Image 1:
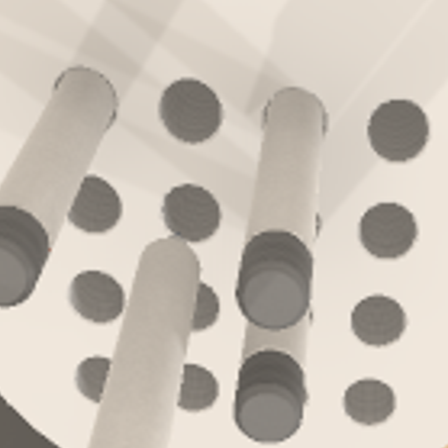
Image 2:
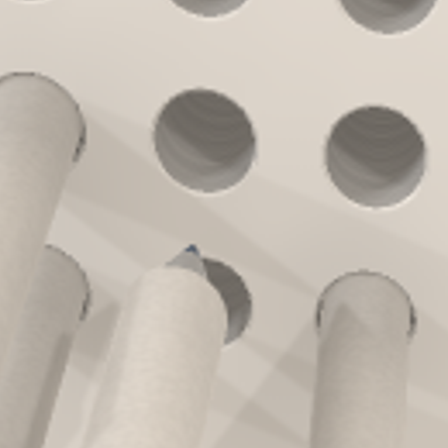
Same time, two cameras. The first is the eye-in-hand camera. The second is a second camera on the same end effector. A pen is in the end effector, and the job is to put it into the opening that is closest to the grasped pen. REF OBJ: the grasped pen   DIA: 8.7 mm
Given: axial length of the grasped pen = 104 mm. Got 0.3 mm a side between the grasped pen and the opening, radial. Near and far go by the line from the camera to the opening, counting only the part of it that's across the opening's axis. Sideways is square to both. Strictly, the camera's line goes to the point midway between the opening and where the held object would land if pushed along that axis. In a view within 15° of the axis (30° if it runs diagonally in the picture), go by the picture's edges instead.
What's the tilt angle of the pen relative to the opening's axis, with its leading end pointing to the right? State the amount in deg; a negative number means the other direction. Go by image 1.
-1
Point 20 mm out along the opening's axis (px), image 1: (176, 268)
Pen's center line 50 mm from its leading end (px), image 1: (140, 400)
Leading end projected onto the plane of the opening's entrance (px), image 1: (188, 194)
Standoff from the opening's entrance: 15.4 mm
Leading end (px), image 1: (177, 234)
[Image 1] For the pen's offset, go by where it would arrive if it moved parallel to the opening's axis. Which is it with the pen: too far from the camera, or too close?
Too close to the camera, 2.9 mm.
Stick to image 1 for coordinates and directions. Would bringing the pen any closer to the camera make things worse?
Yes
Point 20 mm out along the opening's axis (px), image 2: (183, 237)
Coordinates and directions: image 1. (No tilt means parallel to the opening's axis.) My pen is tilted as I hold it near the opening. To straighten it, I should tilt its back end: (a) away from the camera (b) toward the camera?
a
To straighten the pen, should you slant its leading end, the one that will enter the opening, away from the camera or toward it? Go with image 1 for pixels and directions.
toward
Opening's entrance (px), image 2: (204, 144)
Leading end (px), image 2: (192, 249)
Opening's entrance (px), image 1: (190, 214)
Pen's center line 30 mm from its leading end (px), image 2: (146, 426)
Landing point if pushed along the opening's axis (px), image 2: (207, 177)
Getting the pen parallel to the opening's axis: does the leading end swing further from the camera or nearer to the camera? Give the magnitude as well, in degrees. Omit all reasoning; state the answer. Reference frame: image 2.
Further, 2°
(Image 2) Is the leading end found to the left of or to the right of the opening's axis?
Right
